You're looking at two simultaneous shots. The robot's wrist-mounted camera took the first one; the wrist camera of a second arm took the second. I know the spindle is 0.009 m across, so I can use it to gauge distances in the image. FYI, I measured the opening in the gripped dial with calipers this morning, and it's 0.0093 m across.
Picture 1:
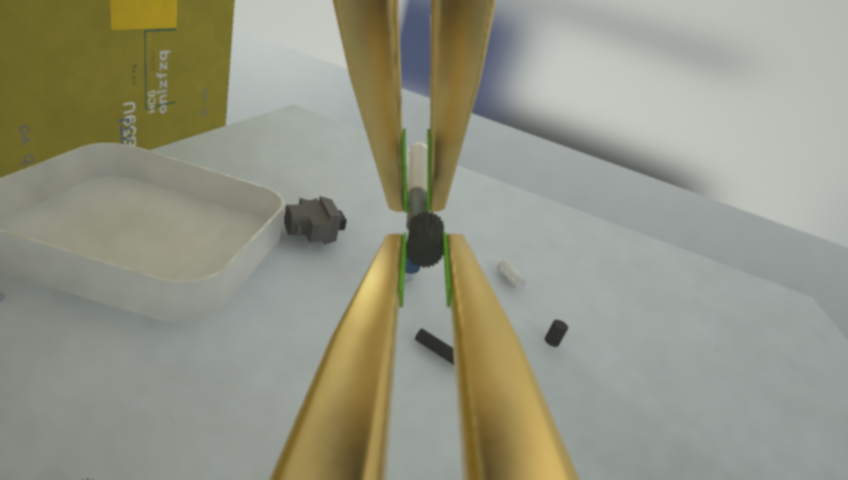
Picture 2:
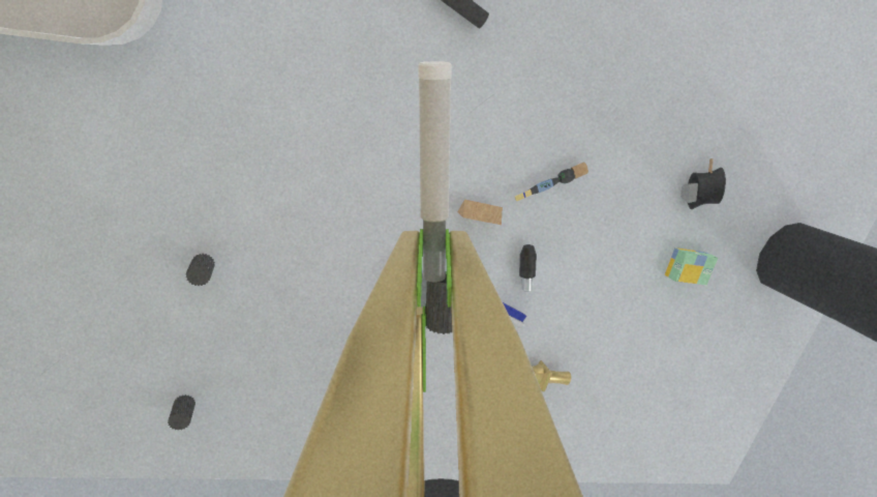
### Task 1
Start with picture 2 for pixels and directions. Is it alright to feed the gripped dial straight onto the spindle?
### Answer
Not yet. Swing the gripped dial's tail end 2.5° to the right and 4.4° further from the camera, pivoting on its leading end. Shift the gripped dial 5 mm to the left. Then guide it straight on.
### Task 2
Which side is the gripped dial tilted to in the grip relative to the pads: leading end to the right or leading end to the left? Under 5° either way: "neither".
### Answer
neither
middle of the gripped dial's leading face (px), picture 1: (426, 226)
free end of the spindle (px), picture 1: (416, 225)
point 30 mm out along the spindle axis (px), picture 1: (414, 266)
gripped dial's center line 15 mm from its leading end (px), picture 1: (425, 243)
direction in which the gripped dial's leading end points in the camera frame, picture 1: [0.05, -0.49, 0.87]
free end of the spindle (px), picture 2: (434, 276)
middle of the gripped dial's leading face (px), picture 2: (445, 278)
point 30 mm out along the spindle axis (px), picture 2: (434, 338)
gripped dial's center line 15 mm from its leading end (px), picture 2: (443, 311)
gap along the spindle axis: 1 mm
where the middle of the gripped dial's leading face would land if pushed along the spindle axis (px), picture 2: (445, 276)
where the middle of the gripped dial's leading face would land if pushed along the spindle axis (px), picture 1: (426, 225)
